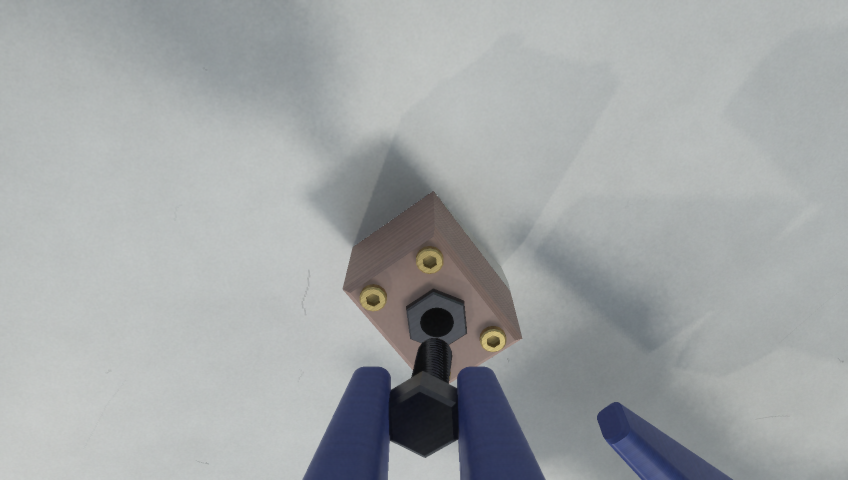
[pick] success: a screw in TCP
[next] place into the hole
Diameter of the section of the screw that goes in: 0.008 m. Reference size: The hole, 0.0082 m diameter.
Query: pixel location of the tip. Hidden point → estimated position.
(434, 353)
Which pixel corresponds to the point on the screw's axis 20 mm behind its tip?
(427, 392)
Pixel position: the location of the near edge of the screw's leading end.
(434, 337)
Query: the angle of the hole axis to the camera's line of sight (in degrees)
29
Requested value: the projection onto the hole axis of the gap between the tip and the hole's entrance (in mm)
14
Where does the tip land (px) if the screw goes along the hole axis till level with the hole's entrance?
(434, 322)
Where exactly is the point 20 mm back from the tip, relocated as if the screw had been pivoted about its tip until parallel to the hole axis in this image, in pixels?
(436, 407)
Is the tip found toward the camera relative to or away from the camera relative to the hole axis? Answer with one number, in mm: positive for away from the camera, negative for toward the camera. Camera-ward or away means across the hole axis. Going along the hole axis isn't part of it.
0
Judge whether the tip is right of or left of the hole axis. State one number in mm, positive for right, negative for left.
-1
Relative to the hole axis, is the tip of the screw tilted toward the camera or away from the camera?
away
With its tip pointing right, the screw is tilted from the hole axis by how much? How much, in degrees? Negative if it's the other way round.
5
